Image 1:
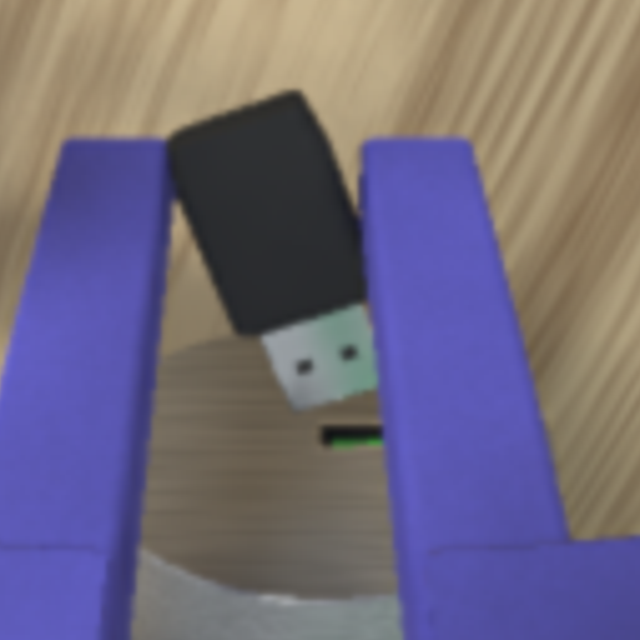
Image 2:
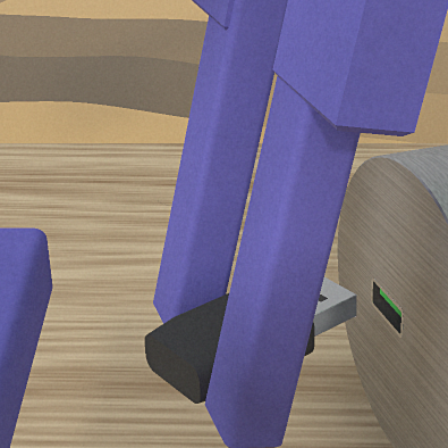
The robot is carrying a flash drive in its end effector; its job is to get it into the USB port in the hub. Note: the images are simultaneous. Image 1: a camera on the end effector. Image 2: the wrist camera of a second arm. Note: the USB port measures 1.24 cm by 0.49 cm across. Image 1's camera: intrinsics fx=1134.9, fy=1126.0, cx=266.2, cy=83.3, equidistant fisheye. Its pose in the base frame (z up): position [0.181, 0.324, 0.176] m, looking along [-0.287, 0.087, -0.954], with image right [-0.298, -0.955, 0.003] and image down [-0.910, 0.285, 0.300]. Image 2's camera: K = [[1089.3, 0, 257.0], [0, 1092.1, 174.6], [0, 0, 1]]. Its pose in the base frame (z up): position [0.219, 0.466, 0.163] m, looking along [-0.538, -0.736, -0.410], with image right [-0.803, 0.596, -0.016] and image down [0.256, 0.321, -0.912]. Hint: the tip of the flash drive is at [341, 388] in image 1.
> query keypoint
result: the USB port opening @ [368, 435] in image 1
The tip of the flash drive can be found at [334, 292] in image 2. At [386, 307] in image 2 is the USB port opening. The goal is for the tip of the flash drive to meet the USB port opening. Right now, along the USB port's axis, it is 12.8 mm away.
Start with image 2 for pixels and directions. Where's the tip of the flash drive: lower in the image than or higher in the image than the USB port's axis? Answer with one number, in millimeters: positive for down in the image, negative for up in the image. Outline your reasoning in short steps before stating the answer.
Tip at [334, 292], USB port at [386, 307]
Gap along the axis ≈ 12.8 mm
Pushed straight in, it lands at [398, 279]
Its miss has a component of 24.7 px up in the image
Scale that way ≈ 5.43 px/mm
Offset = 24.7 / 5.43 = 4.5 mm
=> -4.5
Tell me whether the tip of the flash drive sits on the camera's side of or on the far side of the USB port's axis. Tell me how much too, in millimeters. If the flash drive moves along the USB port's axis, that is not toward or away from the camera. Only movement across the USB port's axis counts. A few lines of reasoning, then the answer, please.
Image 2: tip at [334, 292], USB port at [386, 307]
Image 1: tip at [341, 388], USB port at [368, 435]
Let g be the gap along the axis, d the offset away from image 2's camera, and s the offset downward in image 2
s ≈ -4.5 mm
In image 2 it looks 8.6 mm out along the axis: 0.92 g + 0.38 d = 8.6
In image 1 it looks -3.5 mm across the axis (right is positive): 0.77 d - 0.64 s = -3.5
Solving: g = 12.8 mm, d = -8.3 mm
=> camera's side, 8.3 mm
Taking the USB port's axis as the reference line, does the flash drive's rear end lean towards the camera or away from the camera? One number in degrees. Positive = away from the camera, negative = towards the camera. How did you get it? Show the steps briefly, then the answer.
If it were straight, the flash drive would be seen about 70° from end-on
It's seen about 54° from end-on
Its rear end leans 70 - 54 = 16° towards the camera, so its tip points away from the camera
=> -16
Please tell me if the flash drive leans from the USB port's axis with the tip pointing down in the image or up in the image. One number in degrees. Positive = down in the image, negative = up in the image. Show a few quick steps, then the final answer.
Tip at [334, 292]
30 mm back along its center line: [199, 355]
If it were straight, that would be at [172, 324]
The difference has a component of 35.7 px down in the image
At about 6.04 px/mm, that's 35.7 / 6.04 = 5.9 mm
Its rear end leans asin(5.9 / 30) = 11° that way, so its tip points up in the image
=> -11
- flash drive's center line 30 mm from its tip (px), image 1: [252, 166]
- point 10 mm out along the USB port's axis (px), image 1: [372, 370]
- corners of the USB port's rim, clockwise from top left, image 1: [319, 425], [414, 423], [419, 445], [321, 447]
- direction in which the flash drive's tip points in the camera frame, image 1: [0.34, 0.90, 0.27]
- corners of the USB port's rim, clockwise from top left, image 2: [373, 280], [401, 312], [400, 335], [372, 302]
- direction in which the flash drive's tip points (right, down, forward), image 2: [0.77, -0.28, 0.57]
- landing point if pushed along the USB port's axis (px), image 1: [338, 474]
